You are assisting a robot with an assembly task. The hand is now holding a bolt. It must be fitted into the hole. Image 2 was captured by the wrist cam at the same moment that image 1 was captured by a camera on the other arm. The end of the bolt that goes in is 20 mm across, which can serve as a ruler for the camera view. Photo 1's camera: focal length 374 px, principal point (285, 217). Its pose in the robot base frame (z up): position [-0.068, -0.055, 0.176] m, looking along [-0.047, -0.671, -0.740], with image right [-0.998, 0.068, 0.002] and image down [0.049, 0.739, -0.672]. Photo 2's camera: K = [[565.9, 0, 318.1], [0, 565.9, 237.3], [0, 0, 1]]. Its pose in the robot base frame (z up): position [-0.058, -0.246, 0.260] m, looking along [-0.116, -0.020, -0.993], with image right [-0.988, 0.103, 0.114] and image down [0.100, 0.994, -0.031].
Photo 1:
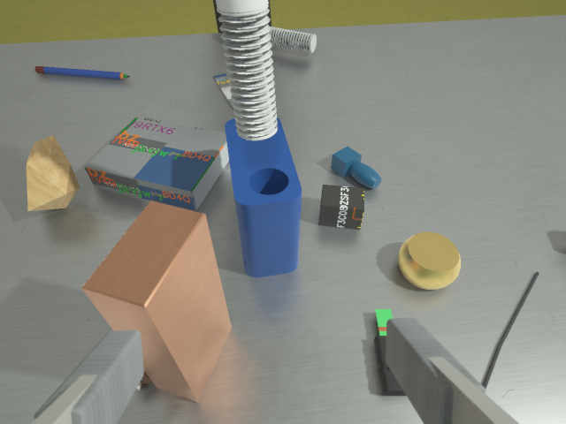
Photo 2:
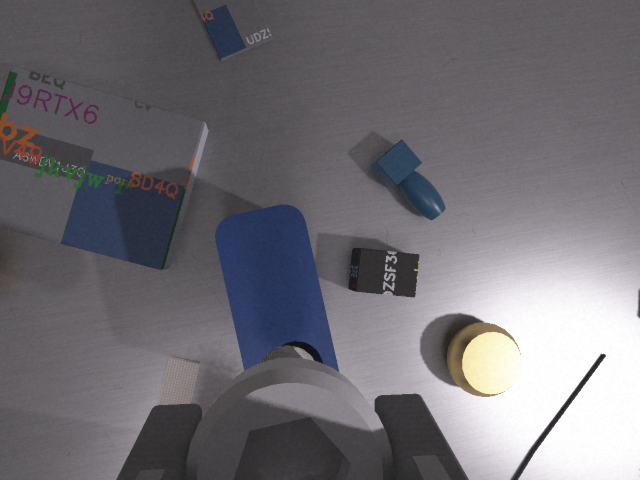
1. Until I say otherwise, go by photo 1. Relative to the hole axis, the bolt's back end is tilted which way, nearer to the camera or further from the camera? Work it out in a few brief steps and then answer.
If it were straight, the bolt would be seen about 55° from end-on
It's seen about 60° from end-on
Its back end leans 60 - 55 = 5° further from the camera, so its leading end points nearer to the camera
=> Further
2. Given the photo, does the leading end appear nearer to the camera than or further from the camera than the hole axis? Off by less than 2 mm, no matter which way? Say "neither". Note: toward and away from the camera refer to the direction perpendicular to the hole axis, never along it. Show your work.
Photo 1: leading end at (257, 130), hole at (268, 181)
Photo 2: leading end at (287, 375), hole at (296, 368)
Let g be the gap along the axis, d the offset away from photo 1's camera, and s the offset to the right in photo 1
s ≈ -4.4 mm
In photo 1 it looks 24.3 mm out along the axis: 0.74 g + 0.67 d + 0.01 s = 24.3
In photo 2 it looks 0.9 mm out along the axis: 0.21 g - 0.95 d + 0.24 s = 0.9
Solving: g = 29.0 mm, d = 4.3 mm
=> Further
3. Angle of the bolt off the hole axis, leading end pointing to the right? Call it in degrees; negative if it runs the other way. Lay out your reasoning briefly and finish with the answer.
Leading end at (257, 130)
50 mm back along its center line: (243, 15)
If it were straight, that would be at (250, 18)
The difference has a component of 6.3 px to the left
At about 2.63 px/mm, that's 6.3 / 2.63 = 2.4 mm
Its back end leans asin(2.4 / 50) = 3° that way, so its leading end points to the right
=> 3
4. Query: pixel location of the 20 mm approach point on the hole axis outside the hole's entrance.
(267, 150)
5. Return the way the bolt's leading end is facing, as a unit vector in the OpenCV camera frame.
[0.05, 0.72, 0.69]
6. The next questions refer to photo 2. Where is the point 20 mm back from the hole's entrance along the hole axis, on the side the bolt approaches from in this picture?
(300, 380)
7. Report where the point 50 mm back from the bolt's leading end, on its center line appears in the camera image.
(288, 404)
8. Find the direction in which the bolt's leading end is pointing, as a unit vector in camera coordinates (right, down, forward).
[-0.06, 0.10, 0.99]
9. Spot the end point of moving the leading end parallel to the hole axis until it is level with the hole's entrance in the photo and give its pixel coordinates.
(283, 359)
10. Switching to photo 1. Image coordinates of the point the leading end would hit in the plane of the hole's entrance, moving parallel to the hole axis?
(260, 176)
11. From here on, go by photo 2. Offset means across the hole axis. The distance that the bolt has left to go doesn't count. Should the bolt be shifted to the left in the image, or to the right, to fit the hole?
It should be shifted to the right.
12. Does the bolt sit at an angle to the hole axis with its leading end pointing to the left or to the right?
Right
